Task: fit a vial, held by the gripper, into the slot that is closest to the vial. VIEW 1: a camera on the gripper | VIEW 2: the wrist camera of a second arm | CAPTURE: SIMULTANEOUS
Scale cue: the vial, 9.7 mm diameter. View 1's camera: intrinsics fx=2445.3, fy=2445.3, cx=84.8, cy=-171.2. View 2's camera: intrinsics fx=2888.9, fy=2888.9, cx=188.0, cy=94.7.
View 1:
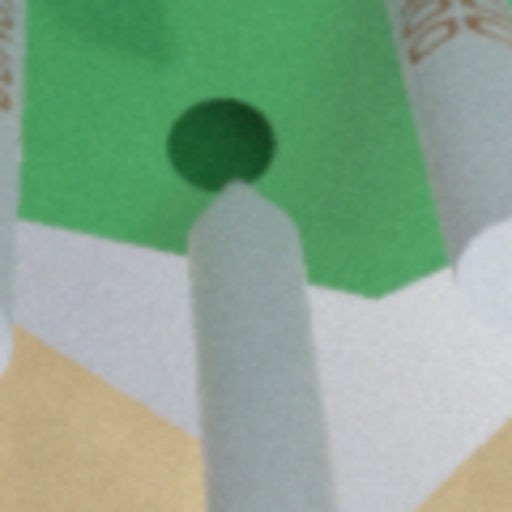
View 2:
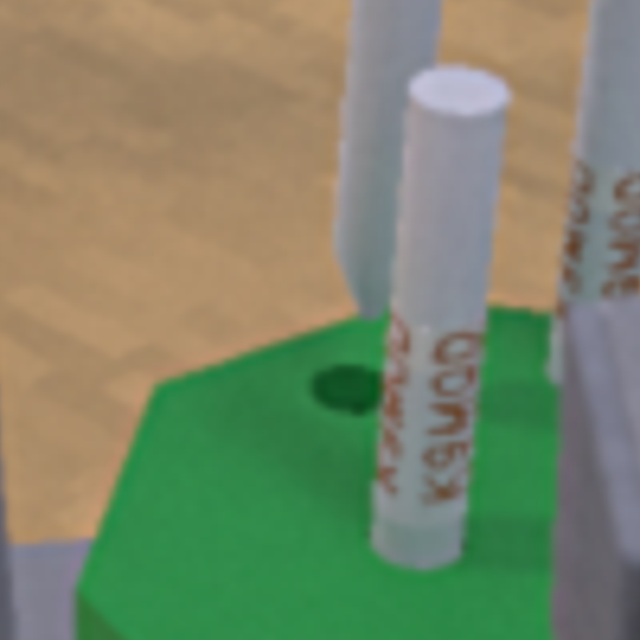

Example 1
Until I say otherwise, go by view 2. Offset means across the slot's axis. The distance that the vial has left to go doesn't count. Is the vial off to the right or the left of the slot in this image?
The right
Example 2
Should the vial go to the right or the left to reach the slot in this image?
The left
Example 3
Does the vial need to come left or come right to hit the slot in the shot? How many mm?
Left, 1.2 mm
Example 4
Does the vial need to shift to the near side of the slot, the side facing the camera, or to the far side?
far
